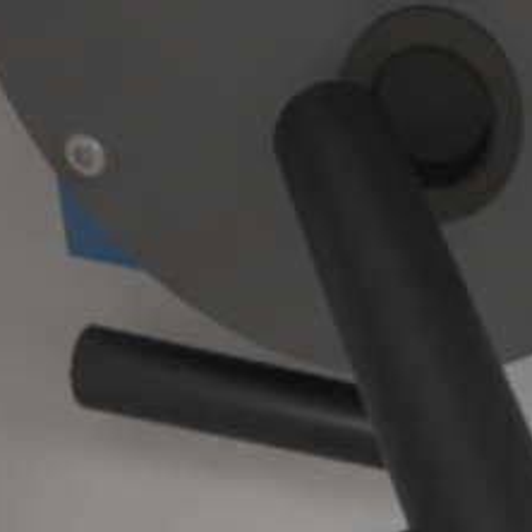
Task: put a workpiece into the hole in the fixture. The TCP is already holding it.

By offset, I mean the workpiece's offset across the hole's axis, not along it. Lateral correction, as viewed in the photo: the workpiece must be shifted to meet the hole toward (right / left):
Right
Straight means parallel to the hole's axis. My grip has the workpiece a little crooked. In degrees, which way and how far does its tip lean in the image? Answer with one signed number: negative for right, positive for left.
20°
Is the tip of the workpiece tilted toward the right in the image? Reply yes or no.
no
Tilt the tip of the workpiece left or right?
Right
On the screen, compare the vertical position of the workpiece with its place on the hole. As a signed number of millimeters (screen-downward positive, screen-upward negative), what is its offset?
-0.7 mm
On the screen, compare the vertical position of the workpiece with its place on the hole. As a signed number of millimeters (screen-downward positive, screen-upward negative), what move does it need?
+0.7 mm
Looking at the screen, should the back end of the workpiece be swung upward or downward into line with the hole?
upward
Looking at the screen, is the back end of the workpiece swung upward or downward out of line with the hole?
downward
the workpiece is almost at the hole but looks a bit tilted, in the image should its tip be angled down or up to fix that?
its tip should be angled down.
